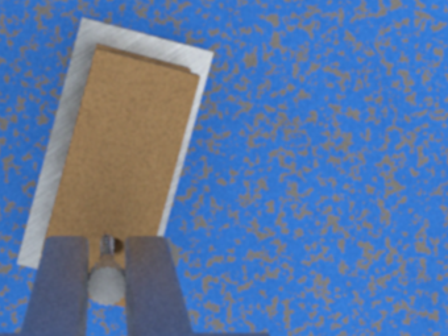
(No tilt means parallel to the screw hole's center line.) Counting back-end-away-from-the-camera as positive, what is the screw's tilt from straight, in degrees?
-2 degrees
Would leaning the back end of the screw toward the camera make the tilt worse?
Yes
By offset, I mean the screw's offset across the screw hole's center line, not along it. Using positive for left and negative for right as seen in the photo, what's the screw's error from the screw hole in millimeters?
+2.5 mm
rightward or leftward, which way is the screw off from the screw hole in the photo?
leftward
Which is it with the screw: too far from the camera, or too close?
Too close to the camera, 2.2 mm.
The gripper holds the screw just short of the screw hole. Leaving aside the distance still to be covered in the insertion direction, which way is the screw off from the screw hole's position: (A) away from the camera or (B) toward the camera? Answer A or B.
B
